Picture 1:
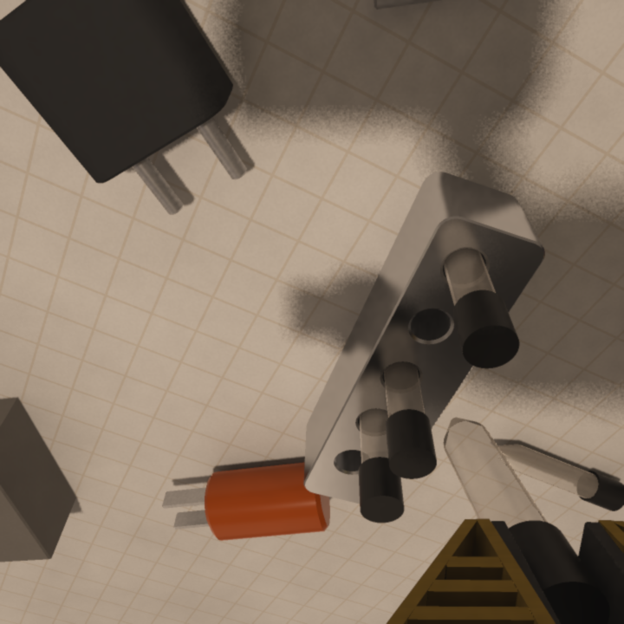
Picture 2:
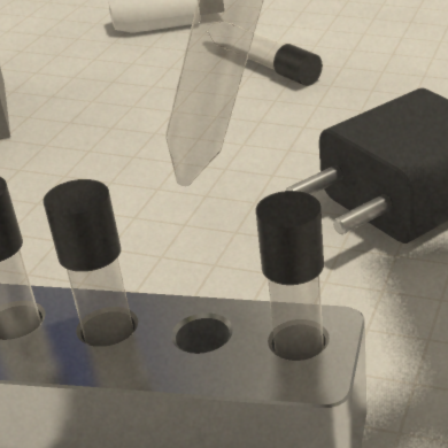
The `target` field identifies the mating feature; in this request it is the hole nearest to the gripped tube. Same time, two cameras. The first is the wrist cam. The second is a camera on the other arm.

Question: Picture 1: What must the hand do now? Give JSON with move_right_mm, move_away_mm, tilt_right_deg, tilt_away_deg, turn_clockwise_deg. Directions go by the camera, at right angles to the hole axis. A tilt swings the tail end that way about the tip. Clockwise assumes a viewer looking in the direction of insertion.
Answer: {"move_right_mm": -0.9, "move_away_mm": 0.6, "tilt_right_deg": -9, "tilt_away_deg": 17, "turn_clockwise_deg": 0}
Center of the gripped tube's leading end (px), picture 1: (455, 422)
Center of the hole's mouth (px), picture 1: (430, 326)
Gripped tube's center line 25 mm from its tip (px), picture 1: (494, 491)
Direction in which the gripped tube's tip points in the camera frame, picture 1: [-0.03, -0.30, 0.95]
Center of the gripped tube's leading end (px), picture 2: (183, 182)
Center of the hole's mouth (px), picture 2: (202, 332)
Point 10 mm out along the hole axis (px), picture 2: (195, 291)
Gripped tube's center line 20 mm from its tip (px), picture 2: (210, 77)
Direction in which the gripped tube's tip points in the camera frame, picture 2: [-0.33, 0.77, 0.55]
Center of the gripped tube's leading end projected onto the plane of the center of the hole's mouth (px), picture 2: (207, 334)
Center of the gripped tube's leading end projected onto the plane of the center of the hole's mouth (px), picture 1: (434, 323)
